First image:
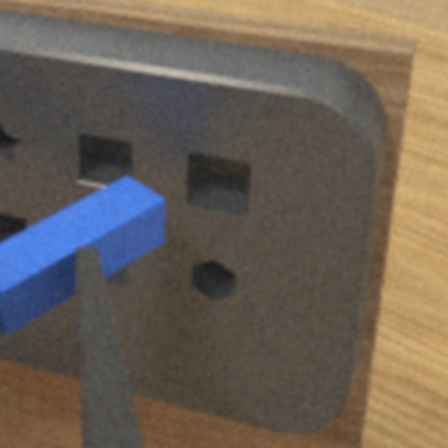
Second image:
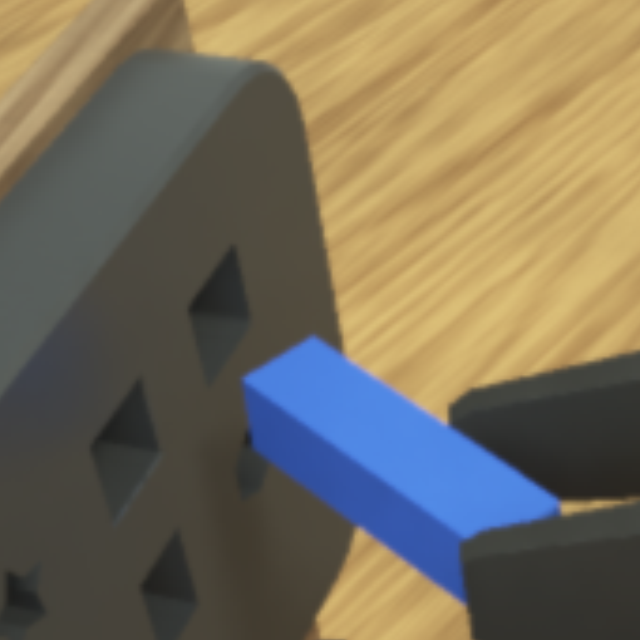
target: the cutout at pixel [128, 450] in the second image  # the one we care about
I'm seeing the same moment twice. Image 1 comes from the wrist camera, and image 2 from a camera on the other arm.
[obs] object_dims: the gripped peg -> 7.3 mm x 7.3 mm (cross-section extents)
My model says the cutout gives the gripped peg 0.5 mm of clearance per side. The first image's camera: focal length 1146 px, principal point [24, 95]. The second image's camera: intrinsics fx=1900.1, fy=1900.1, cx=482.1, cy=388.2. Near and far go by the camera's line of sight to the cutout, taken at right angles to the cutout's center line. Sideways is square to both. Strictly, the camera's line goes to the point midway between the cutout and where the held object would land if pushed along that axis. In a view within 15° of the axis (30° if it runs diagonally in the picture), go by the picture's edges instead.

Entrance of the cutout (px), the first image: [104, 162]
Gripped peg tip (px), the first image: [146, 208]
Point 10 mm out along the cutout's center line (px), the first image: [79, 199]
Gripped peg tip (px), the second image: [281, 391]
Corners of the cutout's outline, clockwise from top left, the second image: [141, 376], [162, 453], [115, 524], [91, 447]
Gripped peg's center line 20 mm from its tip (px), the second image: [452, 511]
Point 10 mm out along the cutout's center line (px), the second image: [244, 473]
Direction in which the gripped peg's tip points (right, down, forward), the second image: [-0.69, -0.44, 0.57]
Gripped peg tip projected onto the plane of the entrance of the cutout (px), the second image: [181, 373]
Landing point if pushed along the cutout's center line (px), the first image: [166, 174]

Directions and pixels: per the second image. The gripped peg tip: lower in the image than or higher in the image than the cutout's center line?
Higher

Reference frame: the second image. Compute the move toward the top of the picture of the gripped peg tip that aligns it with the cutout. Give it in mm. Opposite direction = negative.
-6.8

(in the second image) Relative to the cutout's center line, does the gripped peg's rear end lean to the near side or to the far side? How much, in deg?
Near side, 19°

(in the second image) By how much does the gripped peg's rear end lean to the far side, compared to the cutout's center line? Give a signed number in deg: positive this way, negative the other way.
-19

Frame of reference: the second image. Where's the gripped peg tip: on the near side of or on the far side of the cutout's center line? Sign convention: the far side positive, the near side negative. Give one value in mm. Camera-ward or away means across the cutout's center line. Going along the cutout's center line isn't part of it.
6.4

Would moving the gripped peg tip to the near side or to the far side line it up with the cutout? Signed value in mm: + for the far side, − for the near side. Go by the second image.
-6.4

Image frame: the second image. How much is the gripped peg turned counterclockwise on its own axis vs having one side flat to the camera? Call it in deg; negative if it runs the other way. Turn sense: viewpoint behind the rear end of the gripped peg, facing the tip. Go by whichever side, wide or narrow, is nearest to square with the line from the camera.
-34
